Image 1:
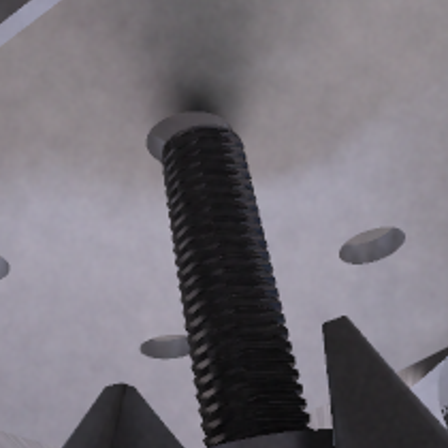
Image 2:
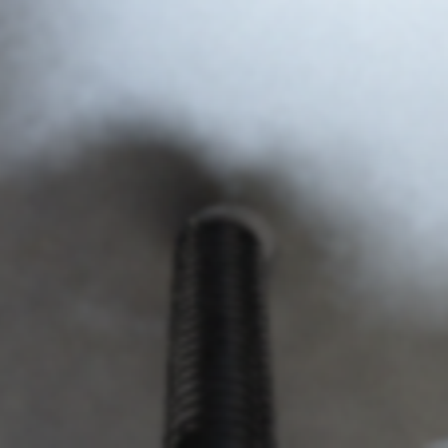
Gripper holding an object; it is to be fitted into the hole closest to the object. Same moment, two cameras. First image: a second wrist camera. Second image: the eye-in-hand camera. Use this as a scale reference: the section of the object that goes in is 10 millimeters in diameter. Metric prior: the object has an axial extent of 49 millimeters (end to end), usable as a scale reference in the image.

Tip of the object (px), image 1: (201, 149)
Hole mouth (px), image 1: (190, 140)
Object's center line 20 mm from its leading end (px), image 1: (228, 291)
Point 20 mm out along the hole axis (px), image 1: (213, 281)
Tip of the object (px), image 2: (219, 257)
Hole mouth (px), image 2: (229, 252)
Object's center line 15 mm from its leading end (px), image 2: (219, 357)
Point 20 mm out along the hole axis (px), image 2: (234, 387)
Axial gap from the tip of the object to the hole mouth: 2 mm
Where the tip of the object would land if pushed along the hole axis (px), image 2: (218, 248)
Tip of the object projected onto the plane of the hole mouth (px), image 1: (200, 139)
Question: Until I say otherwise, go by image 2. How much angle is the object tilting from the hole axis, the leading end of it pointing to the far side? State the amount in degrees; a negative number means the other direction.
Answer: 0
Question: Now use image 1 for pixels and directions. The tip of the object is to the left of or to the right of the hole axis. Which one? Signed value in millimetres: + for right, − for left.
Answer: 1
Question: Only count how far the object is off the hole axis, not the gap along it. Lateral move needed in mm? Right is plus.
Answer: -1 mm
